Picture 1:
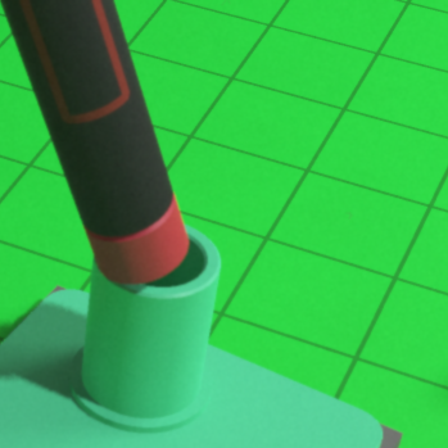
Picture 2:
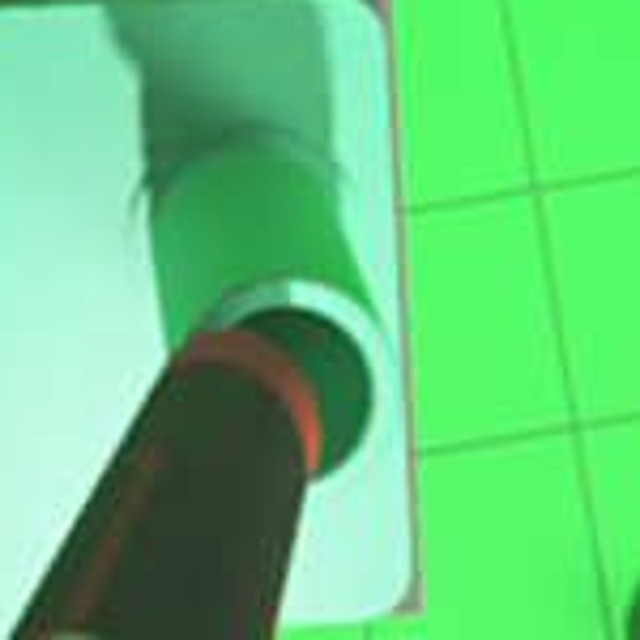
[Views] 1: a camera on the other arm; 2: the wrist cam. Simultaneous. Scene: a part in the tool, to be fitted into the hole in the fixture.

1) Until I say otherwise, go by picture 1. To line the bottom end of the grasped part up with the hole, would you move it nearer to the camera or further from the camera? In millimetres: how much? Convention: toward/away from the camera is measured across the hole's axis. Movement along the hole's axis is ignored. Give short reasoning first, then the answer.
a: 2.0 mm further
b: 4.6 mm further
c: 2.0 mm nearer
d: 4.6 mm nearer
Picture 1: leading end at (143,255), hole at (157,255)
Picture 2: leading end at (232,421), hole at (286,395)
Let g be the gap along the axis, d the offset away from picture 1's camera, and s the offset to the right in picture 1
s ≈ -2.0 mm
In picture 1 it looks -0.3 mm out along the axis: 0.78 g + 0.62 d = -0.3
In picture 2 it looks -4.9 mm across the axis (right is positive): 0.98 d + 0.2 s = -4.9
Solving: g = 3.3 mm, d = -4.6 mm
So: b
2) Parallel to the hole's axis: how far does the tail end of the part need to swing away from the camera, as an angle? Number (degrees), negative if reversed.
+6
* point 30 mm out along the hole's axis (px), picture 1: (179,90)
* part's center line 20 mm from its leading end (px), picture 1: (110,156)
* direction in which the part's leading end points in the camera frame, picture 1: [0.33, 0.67, 0.67]
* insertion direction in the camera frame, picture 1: [-0.01, 0.73, 0.68]
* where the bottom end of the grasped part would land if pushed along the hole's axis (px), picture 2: (228,398)
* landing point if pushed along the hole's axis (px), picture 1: (141,272)
